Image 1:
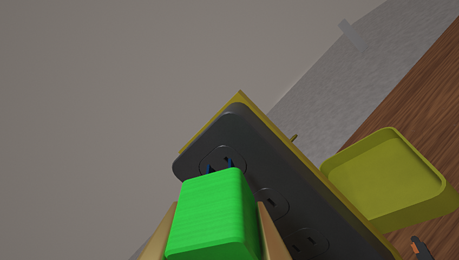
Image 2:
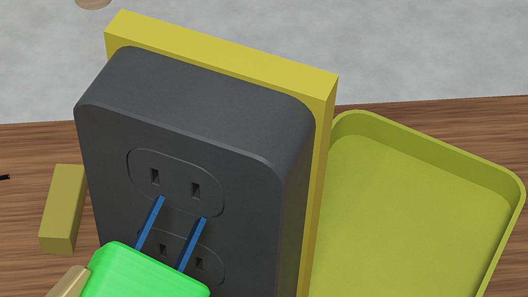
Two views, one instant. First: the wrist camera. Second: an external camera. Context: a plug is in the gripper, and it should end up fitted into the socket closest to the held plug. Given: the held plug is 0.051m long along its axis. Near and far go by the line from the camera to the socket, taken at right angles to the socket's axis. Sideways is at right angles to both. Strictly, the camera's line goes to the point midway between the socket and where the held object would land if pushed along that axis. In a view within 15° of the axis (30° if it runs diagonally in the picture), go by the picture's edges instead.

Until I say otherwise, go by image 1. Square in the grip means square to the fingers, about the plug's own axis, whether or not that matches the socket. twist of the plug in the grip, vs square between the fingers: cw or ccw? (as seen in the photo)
ccw
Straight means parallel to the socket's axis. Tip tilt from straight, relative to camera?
7° toward the camera.
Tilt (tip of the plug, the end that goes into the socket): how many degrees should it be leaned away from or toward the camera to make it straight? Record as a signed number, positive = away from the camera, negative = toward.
7°
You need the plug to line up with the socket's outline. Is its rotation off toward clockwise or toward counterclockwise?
It's off toward clockwise.
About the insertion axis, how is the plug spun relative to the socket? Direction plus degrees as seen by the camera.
CW 27°
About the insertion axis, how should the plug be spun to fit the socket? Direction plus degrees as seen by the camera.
CCW 27°
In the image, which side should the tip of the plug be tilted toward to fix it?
Right
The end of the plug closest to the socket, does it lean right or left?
It leans left.
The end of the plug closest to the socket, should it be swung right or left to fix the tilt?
It should be swung right.
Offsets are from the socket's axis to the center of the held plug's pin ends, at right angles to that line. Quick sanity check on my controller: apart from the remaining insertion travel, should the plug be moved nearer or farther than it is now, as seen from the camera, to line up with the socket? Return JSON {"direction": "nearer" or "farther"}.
{"direction": "farther"}
